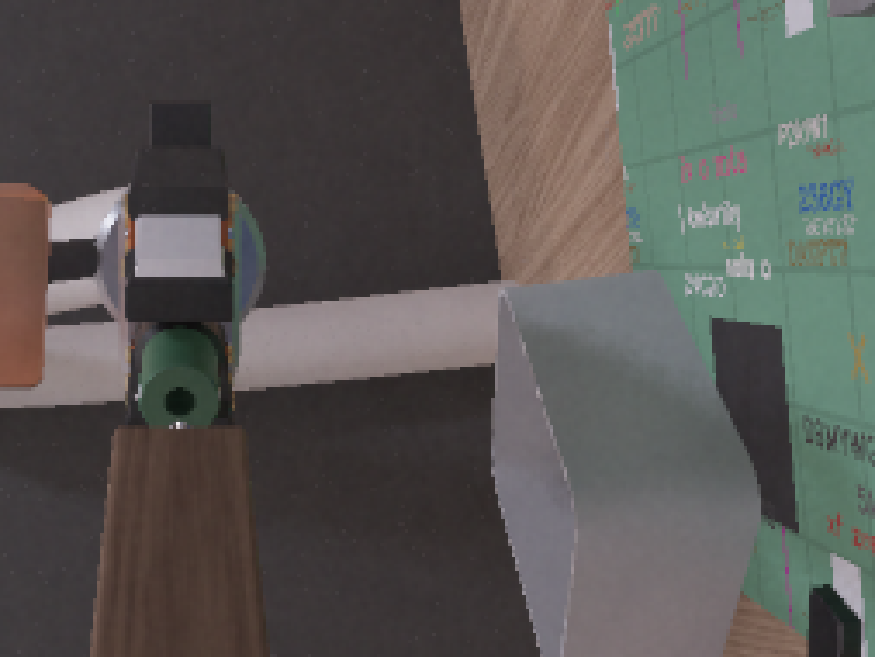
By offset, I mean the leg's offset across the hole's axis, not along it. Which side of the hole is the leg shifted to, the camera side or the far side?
The camera side, 1 mm.
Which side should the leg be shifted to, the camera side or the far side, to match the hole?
The far side, 1 mm.
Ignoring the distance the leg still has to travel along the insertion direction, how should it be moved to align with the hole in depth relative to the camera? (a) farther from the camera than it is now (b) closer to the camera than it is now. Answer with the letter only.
a
